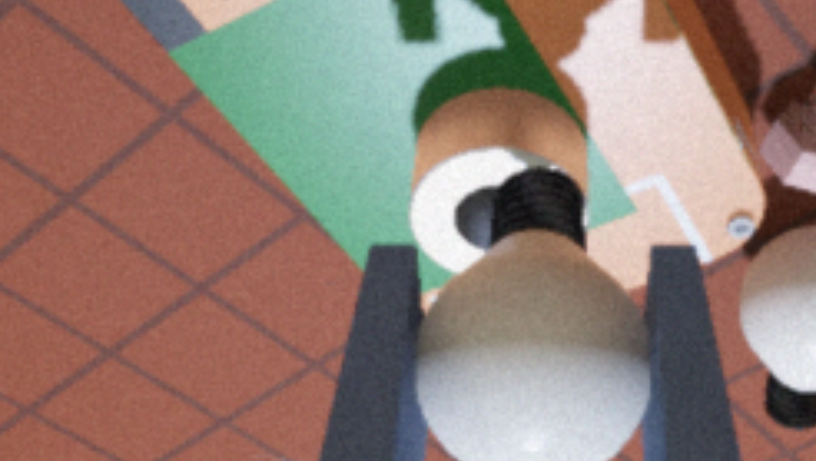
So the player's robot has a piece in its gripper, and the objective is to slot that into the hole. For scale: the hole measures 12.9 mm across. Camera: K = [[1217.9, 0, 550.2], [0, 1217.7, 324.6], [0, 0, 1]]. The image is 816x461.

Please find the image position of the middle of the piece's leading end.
[539, 200]

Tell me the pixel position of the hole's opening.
[499, 219]

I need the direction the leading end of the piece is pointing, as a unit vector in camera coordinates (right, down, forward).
[0.02, -0.74, 0.68]

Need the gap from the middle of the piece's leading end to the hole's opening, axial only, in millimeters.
8 mm

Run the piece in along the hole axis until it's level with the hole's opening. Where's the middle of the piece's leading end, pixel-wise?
[540, 160]

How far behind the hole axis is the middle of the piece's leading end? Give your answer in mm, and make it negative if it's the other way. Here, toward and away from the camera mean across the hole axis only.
-11

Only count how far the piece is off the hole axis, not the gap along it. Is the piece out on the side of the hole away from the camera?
No

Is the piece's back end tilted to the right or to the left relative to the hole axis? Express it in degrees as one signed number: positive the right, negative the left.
-1

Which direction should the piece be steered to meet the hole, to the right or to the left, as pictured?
It should be steered to the left.

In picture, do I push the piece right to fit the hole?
No

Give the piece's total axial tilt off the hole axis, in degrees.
1°
